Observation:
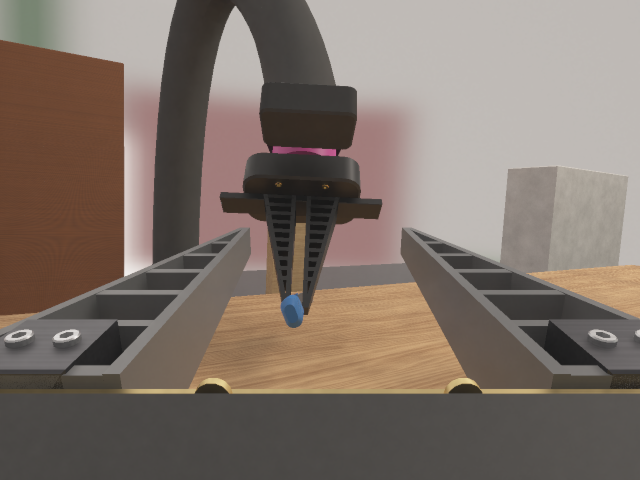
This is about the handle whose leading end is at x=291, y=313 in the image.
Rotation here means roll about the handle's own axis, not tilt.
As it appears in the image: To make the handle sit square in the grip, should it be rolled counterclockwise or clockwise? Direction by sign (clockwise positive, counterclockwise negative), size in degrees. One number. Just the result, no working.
+24
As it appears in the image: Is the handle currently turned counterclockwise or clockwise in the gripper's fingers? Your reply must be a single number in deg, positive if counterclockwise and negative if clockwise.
+24
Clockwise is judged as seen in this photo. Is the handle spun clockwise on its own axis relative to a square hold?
no
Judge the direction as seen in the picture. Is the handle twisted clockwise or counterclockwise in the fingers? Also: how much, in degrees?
24 degrees counterclockwise
